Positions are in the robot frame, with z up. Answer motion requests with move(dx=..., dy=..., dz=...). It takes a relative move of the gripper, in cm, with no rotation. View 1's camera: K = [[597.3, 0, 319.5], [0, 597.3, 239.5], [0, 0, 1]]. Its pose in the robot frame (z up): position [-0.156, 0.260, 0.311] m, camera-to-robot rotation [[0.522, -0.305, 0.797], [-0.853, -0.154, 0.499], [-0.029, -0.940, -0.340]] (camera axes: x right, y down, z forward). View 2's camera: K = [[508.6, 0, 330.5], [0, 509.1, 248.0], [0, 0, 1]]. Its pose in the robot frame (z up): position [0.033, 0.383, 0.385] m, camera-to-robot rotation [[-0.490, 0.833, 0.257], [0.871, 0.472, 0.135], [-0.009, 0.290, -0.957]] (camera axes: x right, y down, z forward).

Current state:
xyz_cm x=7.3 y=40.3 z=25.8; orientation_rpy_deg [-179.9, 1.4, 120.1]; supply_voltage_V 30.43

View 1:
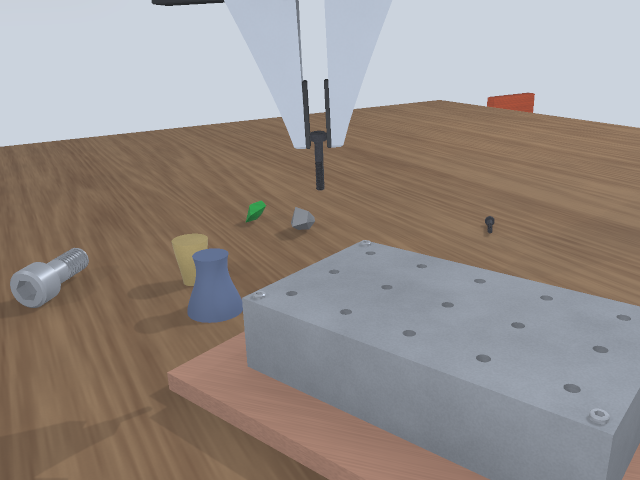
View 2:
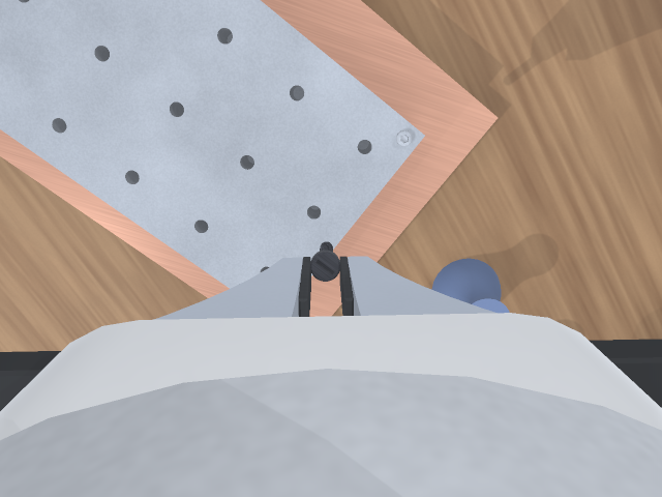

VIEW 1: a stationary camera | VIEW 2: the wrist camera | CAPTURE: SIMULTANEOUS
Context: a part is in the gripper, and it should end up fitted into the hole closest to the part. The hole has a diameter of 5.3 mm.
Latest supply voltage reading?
30.43 V
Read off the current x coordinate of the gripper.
7.3 cm
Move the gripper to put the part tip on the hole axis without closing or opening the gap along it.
move(dx=0.1, dy=-0.6, dz=0.0)
